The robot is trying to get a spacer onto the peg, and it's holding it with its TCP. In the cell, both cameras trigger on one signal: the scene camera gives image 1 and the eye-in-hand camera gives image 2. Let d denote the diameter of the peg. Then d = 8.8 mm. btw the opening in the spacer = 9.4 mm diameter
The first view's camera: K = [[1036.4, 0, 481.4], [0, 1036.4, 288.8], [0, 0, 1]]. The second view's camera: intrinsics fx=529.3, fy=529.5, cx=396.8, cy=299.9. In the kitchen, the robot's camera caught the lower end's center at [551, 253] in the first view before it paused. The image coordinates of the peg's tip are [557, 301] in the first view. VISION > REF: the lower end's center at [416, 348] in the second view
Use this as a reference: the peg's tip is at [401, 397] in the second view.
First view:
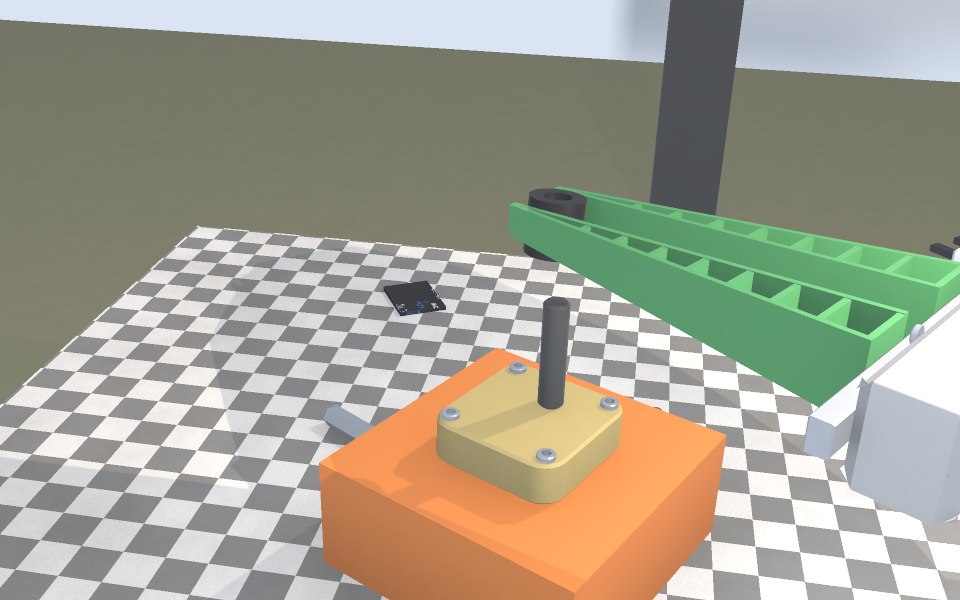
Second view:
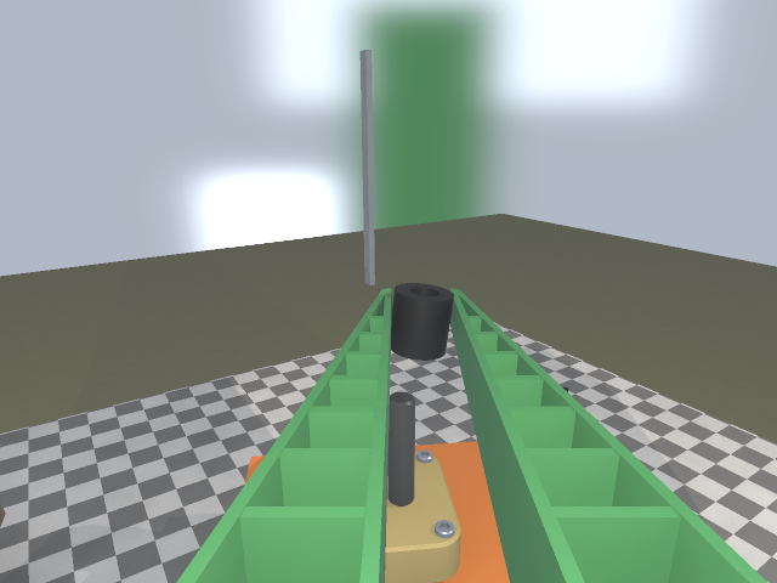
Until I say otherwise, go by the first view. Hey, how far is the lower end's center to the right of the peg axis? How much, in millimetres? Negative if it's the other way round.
-2.8
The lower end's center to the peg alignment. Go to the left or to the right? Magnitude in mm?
right, 2.8 mm
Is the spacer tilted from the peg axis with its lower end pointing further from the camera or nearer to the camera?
nearer
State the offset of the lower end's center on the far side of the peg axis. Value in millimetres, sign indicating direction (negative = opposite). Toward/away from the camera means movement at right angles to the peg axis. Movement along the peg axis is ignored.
8.3
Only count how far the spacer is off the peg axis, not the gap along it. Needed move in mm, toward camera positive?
8.3 mm
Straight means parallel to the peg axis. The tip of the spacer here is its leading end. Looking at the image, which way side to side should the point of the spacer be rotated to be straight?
Right
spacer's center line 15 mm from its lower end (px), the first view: [556, 207]
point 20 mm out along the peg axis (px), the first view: [560, 243]
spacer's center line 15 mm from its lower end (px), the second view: [422, 303]
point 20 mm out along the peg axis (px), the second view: [401, 336]
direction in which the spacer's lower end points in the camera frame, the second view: [-0.12, 0.95, 0.30]
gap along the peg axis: 13.0 mm
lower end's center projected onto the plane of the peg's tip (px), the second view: [416, 385]
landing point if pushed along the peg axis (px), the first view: [549, 289]
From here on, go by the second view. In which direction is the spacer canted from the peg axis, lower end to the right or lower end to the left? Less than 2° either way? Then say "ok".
left
